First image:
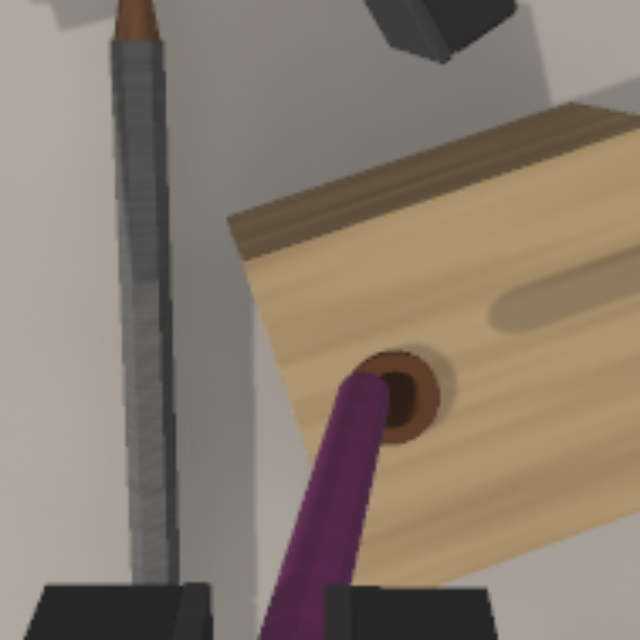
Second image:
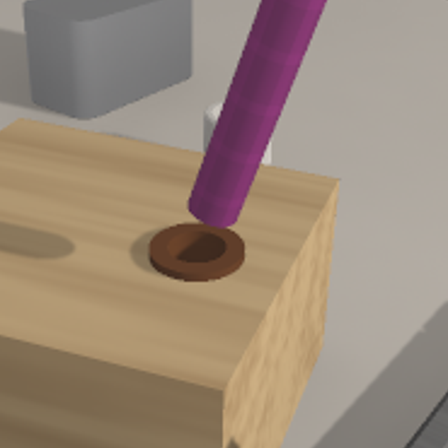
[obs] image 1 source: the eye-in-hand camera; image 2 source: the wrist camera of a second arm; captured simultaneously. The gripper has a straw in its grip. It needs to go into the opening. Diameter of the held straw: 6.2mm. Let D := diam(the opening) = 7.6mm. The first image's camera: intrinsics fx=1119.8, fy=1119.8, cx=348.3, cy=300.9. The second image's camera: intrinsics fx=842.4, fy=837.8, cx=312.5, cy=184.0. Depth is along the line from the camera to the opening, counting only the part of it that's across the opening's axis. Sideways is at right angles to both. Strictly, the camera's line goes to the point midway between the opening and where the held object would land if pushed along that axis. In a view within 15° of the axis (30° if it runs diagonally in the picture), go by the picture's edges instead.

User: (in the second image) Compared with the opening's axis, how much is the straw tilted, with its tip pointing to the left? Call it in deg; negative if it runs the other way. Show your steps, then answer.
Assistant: Tip at (212, 210)
20 mm back along its center line: (268, 65)
If it were straight, that would be at (216, 48)
The difference has a component of 52.4 px to the right
At about 9.49 px/mm, that's 52.4 / 9.49 = 5.5 mm
Its back end leans asin(5.5 / 20) = 16° that way, so its tip points to the left
Answer: +16
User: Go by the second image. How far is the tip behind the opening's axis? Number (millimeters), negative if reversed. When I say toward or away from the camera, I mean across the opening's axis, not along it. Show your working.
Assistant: The second image: tip at (212, 210), opening at (197, 246)
The first image: tip at (364, 395), opening at (393, 400)
Let g be the gap along the axis, d the offset away from the second image's camera, and s the offset to the right in the second image
s ≈ 1.8 mm
In the second image it looks 4.3 mm out along the axis: 0.84 g + 0.54 d - 0.01 s = 4.3
In the first image it looks -2.2 mm out along the axis: 0.38 g + 0.92 d + 0.11 s = -2.2
Solving: g = 9.3 mm, d = -6.4 mm
Answer: -6.4
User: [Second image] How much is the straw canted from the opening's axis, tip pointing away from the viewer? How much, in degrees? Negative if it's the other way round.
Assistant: +7
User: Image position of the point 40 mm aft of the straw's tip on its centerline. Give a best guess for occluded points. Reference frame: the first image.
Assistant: (313, 587)
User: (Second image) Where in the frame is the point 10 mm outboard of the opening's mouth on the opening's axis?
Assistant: (198, 178)
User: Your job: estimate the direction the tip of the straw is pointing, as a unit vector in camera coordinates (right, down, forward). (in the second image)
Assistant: [-0.36, 0.78, 0.51]
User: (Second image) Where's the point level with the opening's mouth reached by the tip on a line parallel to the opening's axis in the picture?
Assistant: (211, 275)
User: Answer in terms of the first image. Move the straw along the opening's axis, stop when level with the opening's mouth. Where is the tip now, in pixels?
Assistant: (350, 371)
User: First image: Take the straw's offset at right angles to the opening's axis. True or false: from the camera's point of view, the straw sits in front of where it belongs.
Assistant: True
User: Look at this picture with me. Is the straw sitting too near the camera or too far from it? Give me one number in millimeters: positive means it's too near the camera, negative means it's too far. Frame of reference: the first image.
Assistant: +6.2 mm
